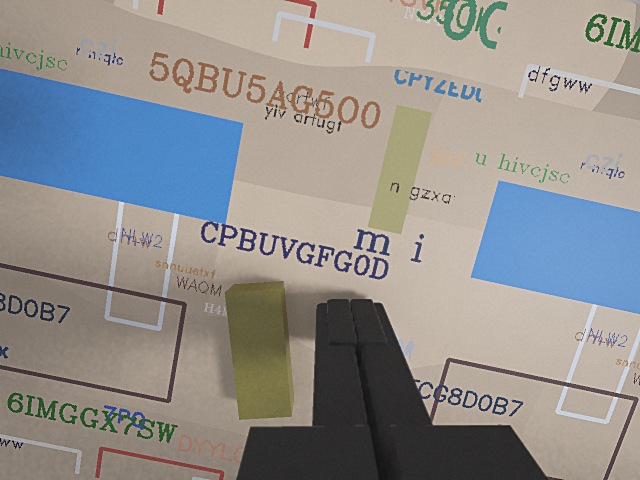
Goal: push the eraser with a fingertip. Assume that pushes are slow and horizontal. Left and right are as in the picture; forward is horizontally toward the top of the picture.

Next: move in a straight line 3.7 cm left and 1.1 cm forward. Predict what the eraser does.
It slides, and turns counterclockwise by about 40° (seen from above).
